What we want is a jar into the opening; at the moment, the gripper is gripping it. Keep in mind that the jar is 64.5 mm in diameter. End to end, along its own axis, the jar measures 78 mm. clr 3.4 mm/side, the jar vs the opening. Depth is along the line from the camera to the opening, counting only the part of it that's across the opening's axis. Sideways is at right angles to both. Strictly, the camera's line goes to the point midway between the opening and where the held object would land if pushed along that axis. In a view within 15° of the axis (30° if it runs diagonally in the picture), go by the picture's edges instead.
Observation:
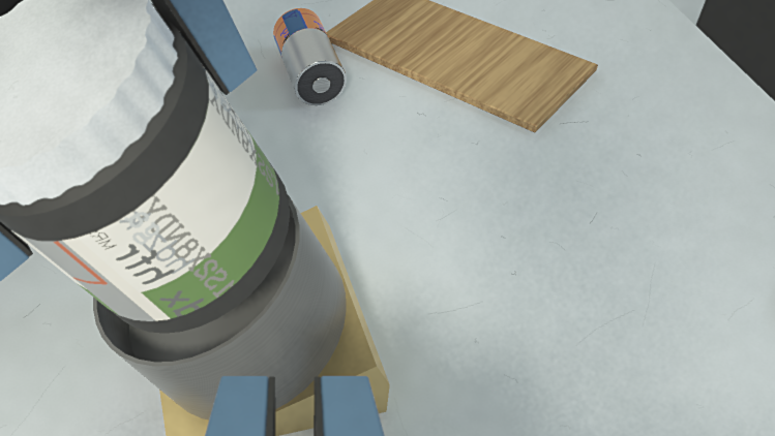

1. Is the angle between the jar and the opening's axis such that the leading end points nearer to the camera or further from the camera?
Further

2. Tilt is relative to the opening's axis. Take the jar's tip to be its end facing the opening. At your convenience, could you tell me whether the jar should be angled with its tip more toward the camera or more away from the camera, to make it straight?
Toward

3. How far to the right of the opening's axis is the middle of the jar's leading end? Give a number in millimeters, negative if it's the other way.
5

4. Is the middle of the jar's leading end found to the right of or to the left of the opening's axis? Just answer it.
Right

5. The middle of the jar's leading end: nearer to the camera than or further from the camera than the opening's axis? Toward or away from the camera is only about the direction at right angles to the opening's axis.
Nearer

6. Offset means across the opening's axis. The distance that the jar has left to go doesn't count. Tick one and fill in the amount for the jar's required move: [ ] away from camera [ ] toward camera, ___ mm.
Away from camera, 5 mm

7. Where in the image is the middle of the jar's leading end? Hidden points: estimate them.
(195, 240)

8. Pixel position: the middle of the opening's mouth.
(192, 260)

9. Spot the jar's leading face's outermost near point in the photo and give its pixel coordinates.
(246, 296)

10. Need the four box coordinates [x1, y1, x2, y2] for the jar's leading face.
[110, 160, 285, 329]

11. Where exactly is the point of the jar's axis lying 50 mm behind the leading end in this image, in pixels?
(102, 139)

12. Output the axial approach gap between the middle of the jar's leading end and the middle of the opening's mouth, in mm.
10 mm

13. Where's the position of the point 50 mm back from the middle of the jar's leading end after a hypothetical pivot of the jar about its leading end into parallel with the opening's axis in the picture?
(103, 132)

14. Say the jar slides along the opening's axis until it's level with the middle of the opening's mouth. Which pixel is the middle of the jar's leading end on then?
(210, 258)
